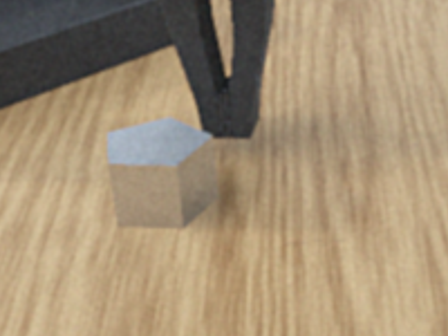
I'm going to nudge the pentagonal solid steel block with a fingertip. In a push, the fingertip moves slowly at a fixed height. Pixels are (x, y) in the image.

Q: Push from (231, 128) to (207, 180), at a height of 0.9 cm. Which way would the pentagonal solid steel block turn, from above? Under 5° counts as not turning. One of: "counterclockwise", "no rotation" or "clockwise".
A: clockwise
